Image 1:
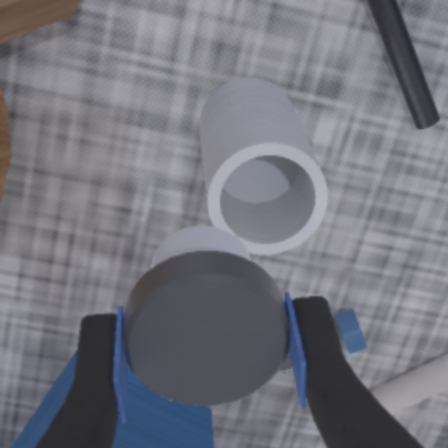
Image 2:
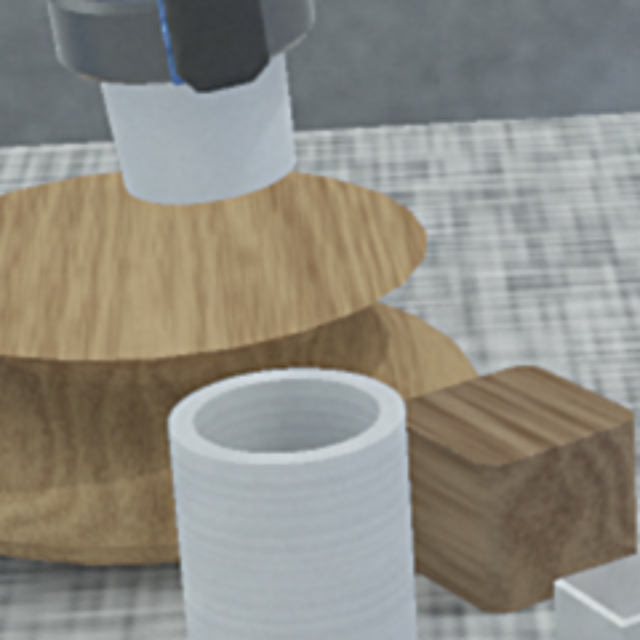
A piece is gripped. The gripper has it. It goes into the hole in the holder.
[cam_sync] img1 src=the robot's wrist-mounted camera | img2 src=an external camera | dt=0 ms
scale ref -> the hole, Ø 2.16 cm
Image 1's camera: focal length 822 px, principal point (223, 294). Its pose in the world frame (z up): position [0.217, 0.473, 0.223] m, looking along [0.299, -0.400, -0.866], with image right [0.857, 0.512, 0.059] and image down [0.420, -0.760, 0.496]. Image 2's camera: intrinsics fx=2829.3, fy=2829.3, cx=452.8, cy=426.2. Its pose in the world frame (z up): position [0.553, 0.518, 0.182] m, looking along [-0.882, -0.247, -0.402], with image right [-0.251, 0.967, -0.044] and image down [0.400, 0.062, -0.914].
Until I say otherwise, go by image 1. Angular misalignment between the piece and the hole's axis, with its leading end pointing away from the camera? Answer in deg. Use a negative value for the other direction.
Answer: -5
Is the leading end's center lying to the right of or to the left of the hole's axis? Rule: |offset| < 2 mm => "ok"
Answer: Left
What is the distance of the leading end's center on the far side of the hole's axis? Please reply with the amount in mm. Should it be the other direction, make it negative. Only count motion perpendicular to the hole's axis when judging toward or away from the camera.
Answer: 1.0
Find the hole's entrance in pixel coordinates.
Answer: (267, 200)
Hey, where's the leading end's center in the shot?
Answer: (201, 269)
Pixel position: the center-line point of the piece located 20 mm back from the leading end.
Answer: (206, 330)
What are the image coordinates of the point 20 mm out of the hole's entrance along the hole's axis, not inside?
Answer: (278, 240)
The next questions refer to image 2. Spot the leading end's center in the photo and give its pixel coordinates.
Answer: (210, 171)
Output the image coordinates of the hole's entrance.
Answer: (286, 415)
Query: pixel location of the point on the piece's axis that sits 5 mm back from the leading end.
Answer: (203, 130)
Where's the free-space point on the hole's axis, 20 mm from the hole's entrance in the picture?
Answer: (274, 251)
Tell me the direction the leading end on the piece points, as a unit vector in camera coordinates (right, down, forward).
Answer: [0.13, 0.89, 0.43]
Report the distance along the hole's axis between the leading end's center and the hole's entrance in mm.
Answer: 24.9 mm
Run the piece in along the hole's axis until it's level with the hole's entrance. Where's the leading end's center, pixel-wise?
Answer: (227, 370)
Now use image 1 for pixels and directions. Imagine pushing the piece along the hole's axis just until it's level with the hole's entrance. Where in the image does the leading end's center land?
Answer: (197, 217)
